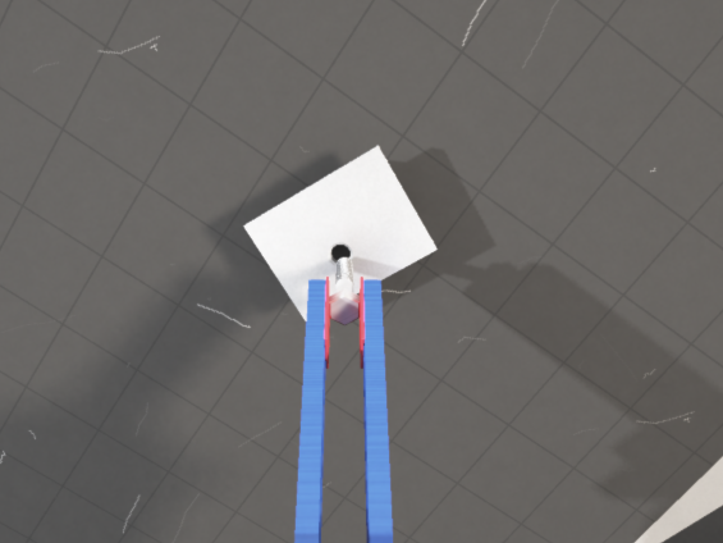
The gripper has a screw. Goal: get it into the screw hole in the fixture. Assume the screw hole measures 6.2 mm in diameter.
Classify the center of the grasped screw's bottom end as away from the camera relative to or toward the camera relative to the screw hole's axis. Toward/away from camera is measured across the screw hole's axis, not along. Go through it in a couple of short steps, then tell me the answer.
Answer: Tip at (344, 264), screw hole at (340, 254)
Gap along the axis ≈ 2.3 mm
Pushed straight in, it lands at (345, 262)
Its miss has a component of 6.3 px away from the camera
Scale that way ≈ 3.22 px/mm
Offset = 6.3 / 3.22 = 2.0 mm
=> Away
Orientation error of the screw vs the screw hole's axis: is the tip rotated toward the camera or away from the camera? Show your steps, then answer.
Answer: Tip at (344, 264)
20 mm back along its center line: (344, 294)
If it were straight, that would be at (340, 285)
The difference has a component of 7.6 px away from the camera
At about 3.61 px/mm, that's 7.6 / 3.61 = 2.1 mm
Its tail end leans asin(2.1 / 20) = 6° that way, so its tip points toward the camera
=> Toward
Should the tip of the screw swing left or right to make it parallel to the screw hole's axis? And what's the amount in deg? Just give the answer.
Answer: 5° right
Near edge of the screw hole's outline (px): (342, 245)
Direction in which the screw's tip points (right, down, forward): [-0.02, -0.39, 0.92]
